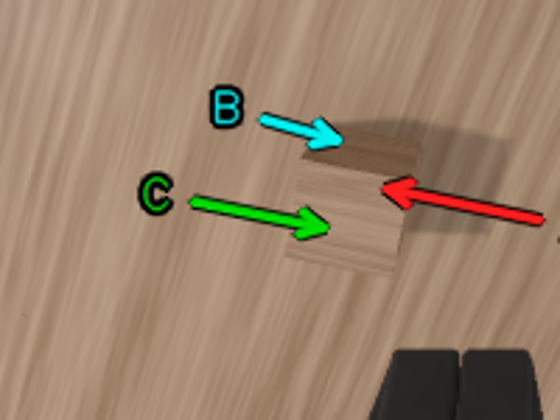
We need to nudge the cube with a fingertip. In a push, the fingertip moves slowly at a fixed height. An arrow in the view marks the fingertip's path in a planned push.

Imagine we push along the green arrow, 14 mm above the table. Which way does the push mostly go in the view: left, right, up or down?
right

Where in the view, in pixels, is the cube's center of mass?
(356, 198)

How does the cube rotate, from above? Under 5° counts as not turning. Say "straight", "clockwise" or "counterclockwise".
counterclockwise
